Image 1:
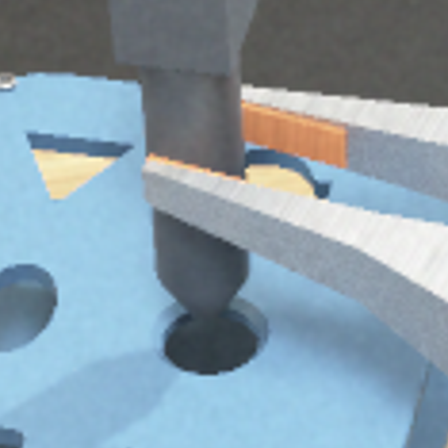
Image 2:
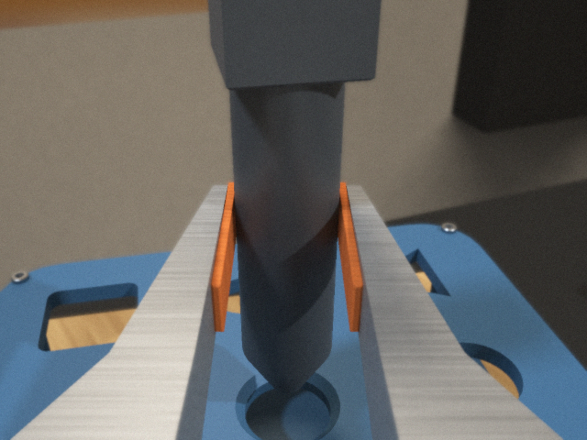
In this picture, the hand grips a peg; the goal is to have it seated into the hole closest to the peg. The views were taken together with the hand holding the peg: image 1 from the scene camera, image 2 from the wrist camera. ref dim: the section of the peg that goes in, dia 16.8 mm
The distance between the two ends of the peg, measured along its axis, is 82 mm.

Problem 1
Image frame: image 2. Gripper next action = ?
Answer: It's lined up and straight, so slide it straight in.
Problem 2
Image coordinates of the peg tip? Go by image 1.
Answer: (206, 308)
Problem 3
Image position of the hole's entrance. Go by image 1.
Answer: (210, 333)
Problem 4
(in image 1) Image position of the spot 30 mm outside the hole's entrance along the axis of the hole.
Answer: (200, 208)
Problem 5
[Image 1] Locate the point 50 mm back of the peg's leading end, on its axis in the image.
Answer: (191, 93)
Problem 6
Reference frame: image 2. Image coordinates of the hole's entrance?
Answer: (287, 404)
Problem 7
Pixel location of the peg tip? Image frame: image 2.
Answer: (287, 381)
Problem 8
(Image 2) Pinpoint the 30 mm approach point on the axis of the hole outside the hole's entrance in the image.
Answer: (287, 284)
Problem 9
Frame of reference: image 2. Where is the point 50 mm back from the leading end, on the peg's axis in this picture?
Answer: (286, 147)
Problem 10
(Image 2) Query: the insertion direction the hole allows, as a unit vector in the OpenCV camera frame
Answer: [0.00, 0.85, 0.52]
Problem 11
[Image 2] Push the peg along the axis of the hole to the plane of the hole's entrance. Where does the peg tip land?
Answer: (287, 403)
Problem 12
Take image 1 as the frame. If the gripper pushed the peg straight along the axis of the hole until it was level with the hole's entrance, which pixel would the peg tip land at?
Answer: (208, 333)
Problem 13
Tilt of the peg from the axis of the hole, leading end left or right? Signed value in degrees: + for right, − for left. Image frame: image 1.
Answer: 0
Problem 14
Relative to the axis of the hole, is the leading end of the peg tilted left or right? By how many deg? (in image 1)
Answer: 0 degrees
